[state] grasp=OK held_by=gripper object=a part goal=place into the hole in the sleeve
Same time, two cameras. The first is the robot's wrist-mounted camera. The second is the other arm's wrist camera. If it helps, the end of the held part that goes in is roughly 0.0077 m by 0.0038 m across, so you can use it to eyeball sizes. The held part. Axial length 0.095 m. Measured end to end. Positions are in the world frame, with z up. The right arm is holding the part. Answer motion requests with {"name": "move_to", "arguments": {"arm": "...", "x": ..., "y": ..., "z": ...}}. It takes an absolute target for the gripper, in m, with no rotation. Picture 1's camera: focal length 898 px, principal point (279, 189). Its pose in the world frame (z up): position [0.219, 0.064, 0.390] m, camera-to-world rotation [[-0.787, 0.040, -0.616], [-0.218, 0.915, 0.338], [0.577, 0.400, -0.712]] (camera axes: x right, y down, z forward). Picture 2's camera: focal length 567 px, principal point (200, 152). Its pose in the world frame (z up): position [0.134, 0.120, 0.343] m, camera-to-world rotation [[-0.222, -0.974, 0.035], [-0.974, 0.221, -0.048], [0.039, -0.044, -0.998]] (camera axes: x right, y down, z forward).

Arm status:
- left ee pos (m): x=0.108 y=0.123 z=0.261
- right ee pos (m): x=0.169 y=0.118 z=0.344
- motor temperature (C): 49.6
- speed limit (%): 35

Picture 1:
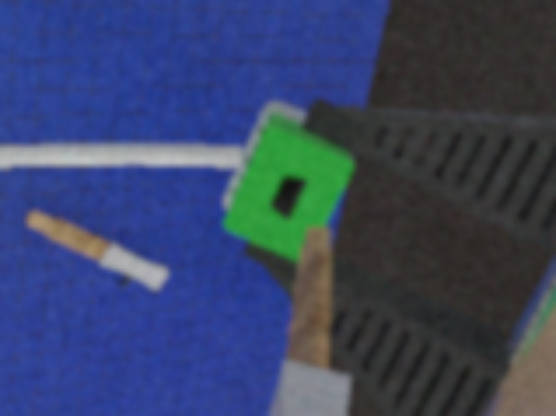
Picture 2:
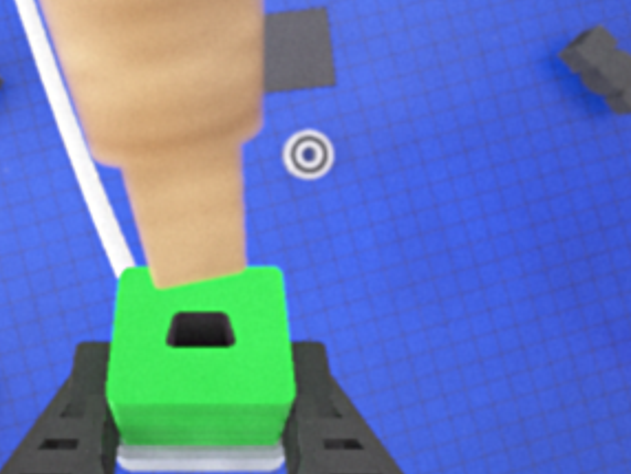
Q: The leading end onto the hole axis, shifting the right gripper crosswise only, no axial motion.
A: {"name": "move_to", "arguments": {"arm": "right", "x": 0.173, "y": 0.117, "z": 0.341}}
